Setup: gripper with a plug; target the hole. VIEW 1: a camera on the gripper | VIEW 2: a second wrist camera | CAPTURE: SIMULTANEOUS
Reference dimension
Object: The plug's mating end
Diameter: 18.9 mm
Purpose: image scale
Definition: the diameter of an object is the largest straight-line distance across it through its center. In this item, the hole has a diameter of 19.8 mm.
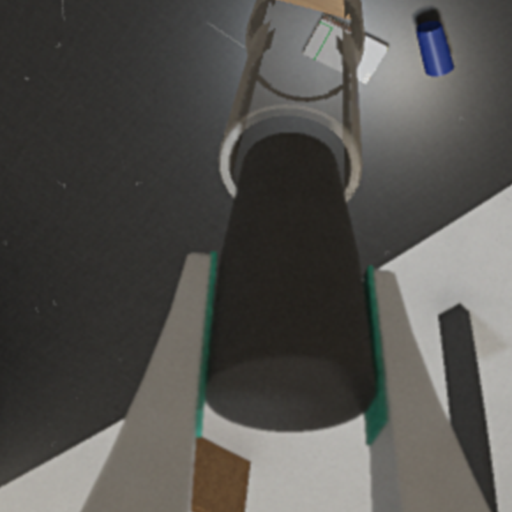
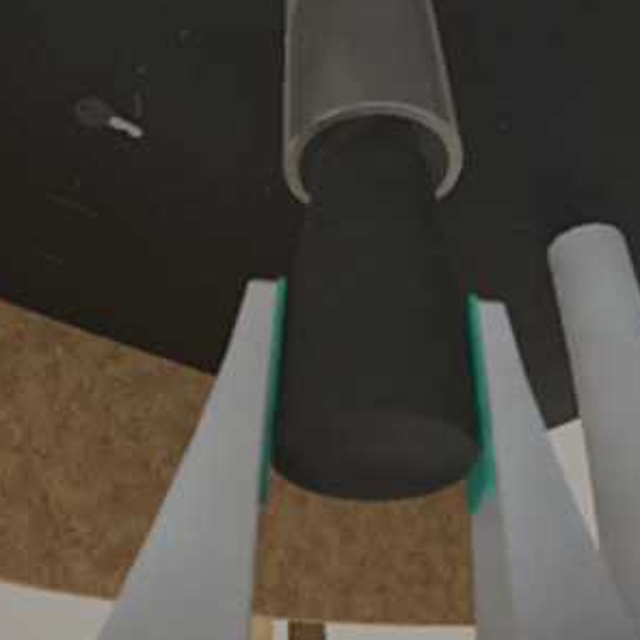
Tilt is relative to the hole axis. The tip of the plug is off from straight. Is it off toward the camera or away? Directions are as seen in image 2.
away
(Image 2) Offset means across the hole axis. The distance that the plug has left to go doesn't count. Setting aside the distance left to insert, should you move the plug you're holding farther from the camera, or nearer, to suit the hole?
Nearer
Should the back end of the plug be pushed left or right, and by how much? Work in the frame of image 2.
Right, 4°
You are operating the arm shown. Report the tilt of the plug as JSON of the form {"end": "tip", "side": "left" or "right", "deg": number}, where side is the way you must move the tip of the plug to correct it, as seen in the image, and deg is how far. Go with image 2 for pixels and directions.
{"end": "tip", "side": "left", "deg": 4}
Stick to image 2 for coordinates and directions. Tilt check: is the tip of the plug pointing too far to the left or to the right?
right
